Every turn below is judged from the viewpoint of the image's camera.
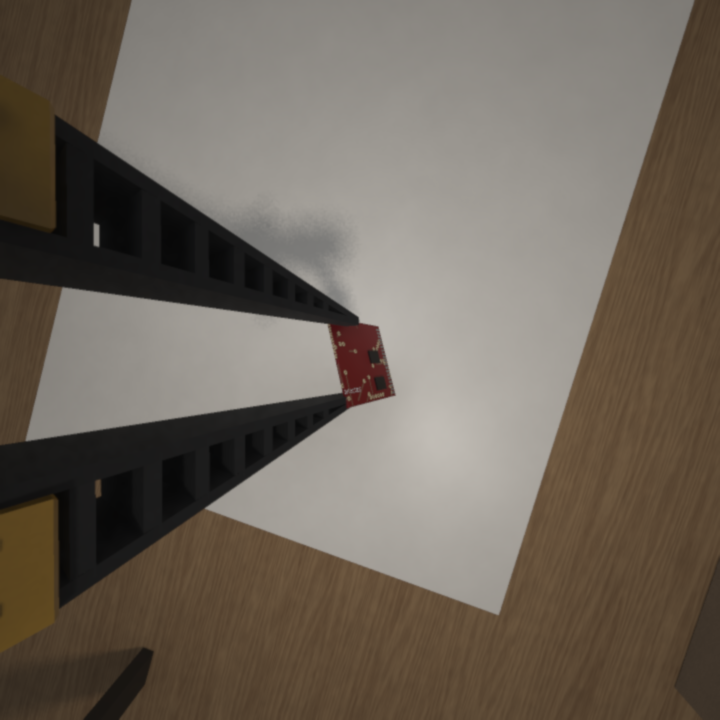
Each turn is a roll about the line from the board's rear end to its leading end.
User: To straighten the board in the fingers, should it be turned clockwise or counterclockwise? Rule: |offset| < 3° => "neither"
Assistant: Clockwise
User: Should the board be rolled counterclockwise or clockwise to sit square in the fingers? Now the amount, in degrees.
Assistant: 16° clockwise
